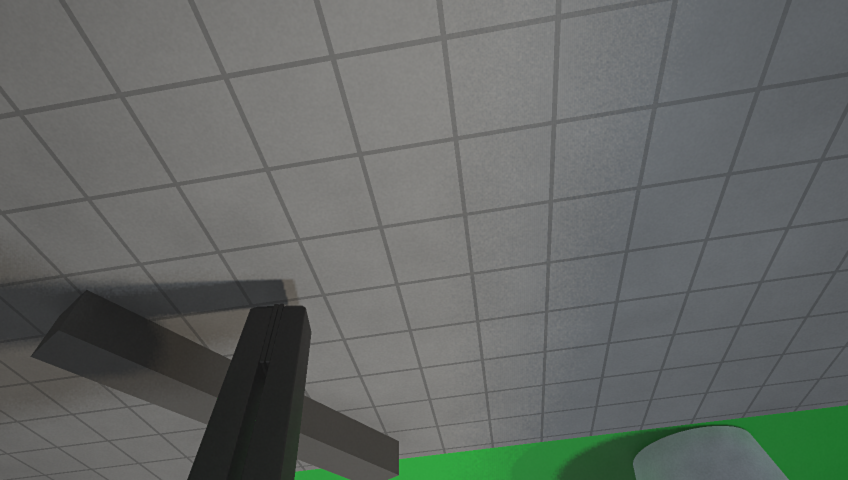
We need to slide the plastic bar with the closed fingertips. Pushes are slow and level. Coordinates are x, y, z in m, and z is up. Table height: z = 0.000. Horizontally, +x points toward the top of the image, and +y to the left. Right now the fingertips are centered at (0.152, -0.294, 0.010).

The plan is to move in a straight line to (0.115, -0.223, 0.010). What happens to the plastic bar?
It slides, and turns counterclockwise by about 30° (seen from above).

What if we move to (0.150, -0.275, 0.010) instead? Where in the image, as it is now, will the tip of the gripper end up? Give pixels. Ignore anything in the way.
(214, 324)

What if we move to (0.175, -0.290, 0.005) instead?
(251, 245)

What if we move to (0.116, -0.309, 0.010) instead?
(351, 384)

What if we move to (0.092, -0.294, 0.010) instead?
(316, 422)
